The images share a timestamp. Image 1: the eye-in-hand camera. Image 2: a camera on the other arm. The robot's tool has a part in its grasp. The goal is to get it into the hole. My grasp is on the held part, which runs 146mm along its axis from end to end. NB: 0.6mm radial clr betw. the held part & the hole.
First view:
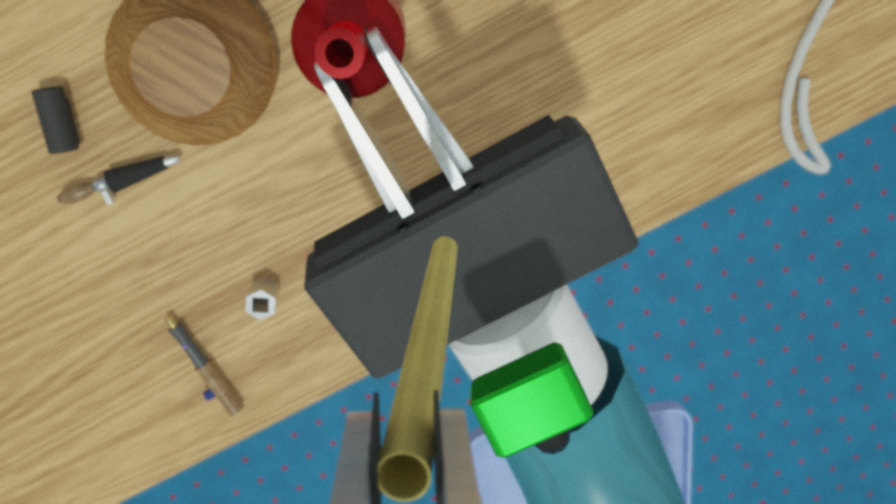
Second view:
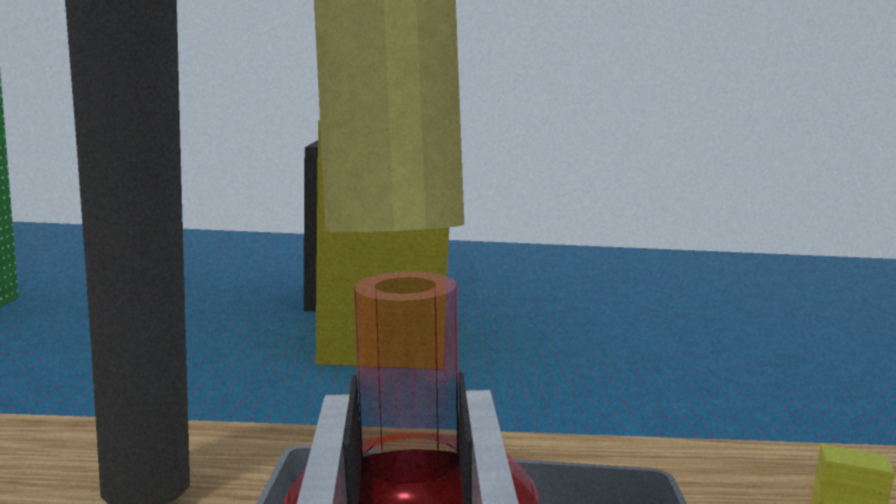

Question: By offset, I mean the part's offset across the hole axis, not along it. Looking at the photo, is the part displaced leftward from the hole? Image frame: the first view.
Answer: No

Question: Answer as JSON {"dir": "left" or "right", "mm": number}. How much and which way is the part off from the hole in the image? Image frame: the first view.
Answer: {"dir": "right", "mm": 35}

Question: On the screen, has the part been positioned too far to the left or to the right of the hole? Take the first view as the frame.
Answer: It has been positioned too far to the right.

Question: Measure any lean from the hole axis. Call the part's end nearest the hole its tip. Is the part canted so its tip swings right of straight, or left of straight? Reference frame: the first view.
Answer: Right

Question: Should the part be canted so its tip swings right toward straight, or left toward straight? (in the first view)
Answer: Left

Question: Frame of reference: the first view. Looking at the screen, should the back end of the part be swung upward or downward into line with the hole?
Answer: downward

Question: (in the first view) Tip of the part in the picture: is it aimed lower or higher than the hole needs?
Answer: lower

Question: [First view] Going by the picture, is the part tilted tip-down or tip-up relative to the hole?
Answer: tip-down

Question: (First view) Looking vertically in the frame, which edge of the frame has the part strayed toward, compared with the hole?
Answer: The bottom edge

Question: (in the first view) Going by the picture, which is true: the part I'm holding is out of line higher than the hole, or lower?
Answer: lower
